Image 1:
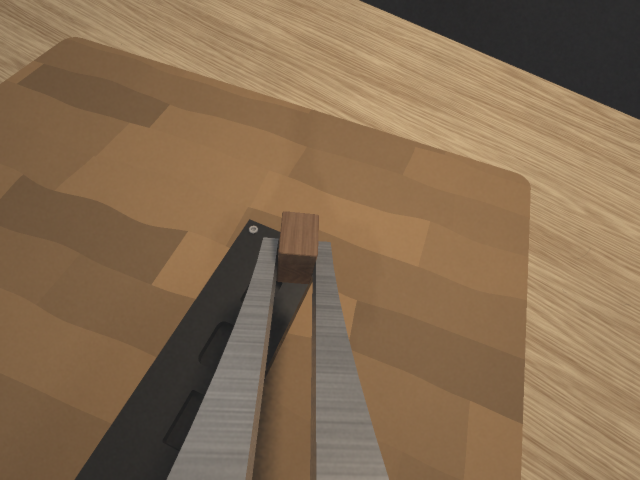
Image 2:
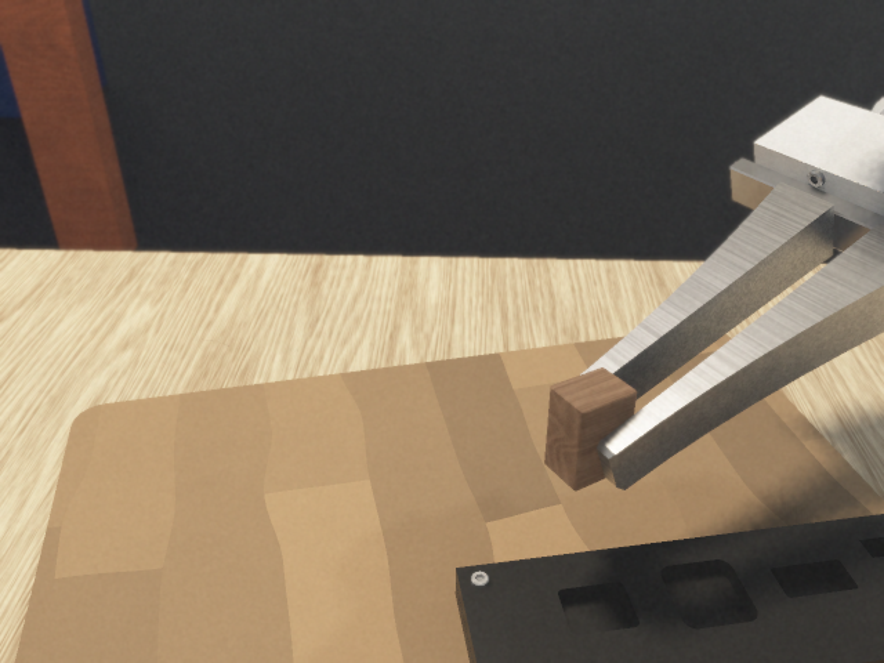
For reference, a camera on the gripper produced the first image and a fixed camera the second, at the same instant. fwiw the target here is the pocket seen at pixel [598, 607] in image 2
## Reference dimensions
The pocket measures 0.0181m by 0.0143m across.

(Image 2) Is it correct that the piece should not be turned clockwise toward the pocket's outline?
No

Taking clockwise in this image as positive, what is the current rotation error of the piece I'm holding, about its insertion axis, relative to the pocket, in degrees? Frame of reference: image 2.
-22°

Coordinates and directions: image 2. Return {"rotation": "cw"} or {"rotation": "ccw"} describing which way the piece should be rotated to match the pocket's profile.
{"rotation": "cw"}

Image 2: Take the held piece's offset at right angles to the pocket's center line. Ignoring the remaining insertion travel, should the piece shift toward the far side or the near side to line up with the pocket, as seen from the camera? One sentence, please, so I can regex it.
It should shift toward the near side.

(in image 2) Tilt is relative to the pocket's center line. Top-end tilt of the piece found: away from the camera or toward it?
The top end is tilted 3° away from the camera.

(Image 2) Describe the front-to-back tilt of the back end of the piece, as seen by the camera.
Leaning away from the camera

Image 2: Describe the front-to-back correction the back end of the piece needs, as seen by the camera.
Leaning toward the camera

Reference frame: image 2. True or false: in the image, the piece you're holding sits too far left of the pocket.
True
